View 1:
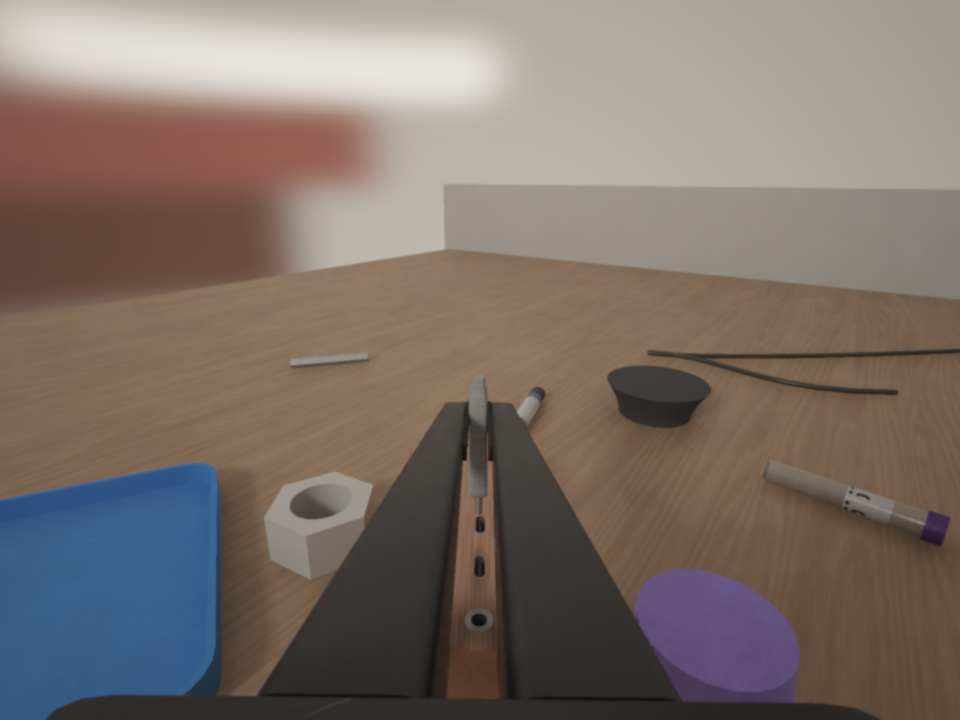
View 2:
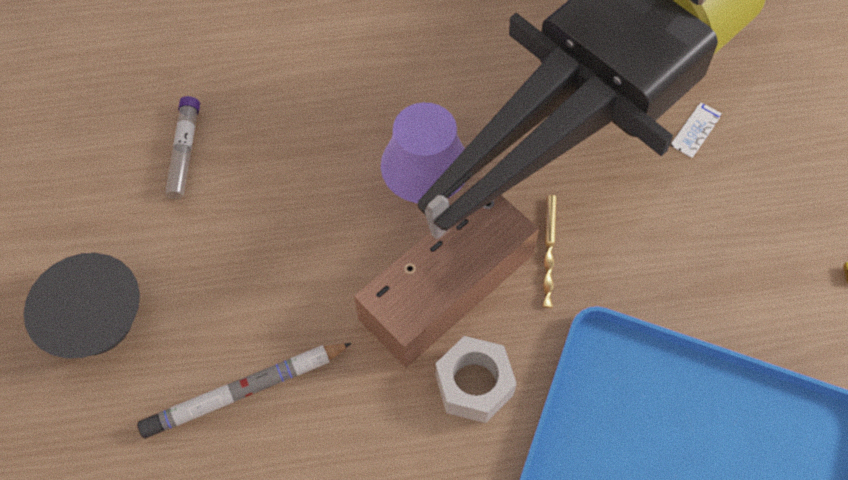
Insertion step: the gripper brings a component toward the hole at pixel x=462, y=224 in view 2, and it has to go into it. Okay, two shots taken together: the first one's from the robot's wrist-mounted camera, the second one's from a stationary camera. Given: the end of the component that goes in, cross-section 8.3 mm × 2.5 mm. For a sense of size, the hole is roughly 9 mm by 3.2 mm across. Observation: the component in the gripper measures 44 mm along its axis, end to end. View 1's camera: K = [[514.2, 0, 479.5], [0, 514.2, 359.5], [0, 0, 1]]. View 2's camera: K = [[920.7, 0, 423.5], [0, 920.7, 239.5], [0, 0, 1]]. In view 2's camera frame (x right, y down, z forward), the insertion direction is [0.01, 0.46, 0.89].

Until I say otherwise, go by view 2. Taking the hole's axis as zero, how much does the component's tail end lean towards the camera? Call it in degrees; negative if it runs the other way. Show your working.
If it were straight, the component would be seen about 28° from end-on
It's seen about 22° from end-on
Its tail end leans 28 - 22 = 6° nearer to the camera, so its bottom points further from the camera
So: 6

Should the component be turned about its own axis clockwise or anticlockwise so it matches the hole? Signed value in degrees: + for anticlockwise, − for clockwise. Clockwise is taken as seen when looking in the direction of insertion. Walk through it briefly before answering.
Across its bottom, its midline runs from (438, 238) to (448, 228)
Matched to the hole, that would run from (438, 238) to (448, 228)
So it's rolled about 0°
So: 0

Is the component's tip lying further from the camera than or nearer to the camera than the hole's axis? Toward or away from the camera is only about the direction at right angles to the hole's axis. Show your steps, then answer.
View 2: bottom at (443, 233), hole at (462, 224)
View 1: bottom at (478, 509), hole at (479, 566)
Let g be the gap along the axis, d the offset away from view 2's camera, and s the offset to the right in view 2
s ≈ -10.3 mm
In view 2 it looks -5.8 mm out along the axis: 0.47 g + 0.88 d + 0.02 s = -5.8
In view 1 it looks 17.2 mm out along the axis: 0.75 g - 0.48 d - 0.45 s = 17.2
Solving: g = 9.5 mm, d = -11.4 mm
So: Nearer

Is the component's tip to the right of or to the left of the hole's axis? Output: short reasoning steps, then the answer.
Bottom at (443, 233), hole at (462, 224)
Gap along the axis ≈ 9.4 mm
Pushed straight in, it lands at (443, 241)
Its miss has a component of 18.4 px to the left
Scale that way ≈ 1.78 px/mm
Offset = 18.4 / 1.78 = 10.3 mm
So: Left

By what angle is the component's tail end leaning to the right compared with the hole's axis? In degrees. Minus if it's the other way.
-6

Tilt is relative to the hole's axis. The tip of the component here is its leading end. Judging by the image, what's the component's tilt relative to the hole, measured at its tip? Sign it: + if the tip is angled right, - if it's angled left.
6°
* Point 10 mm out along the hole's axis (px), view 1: (479, 538)
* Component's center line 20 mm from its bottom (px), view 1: (478, 450)
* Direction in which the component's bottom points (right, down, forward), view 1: [0.00, 0.98, 0.18]
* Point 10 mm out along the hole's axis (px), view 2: (462, 215)
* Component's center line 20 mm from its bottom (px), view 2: (440, 220)
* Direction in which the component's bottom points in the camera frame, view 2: [0.11, 0.36, 0.93]
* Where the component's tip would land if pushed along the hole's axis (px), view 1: (478, 533)

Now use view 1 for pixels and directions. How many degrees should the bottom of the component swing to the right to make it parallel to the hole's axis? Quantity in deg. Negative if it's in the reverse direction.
0
